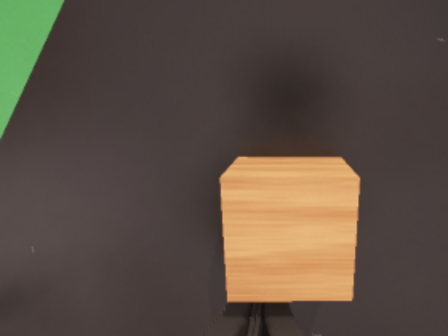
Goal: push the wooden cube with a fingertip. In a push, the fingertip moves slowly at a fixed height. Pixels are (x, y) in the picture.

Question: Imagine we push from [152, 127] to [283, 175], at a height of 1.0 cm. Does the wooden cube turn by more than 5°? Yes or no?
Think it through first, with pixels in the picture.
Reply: In the picture, it goes mostly right.
The center of mass is at [290, 222]. Projected to the push's height, it's at [290, 215].
The push's line passes above the center of mass.
Pushing right, above the center of mass, turns it clockwise.
Answer: Yes
